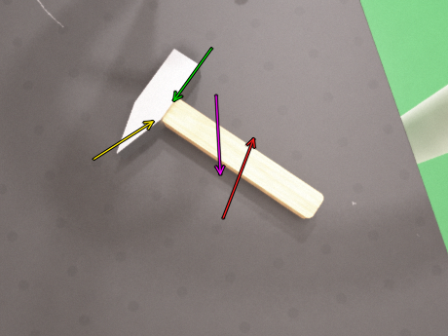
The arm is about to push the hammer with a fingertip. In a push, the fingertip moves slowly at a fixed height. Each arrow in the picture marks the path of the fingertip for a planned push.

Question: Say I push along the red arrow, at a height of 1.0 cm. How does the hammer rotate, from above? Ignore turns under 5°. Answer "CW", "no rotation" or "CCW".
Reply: CCW
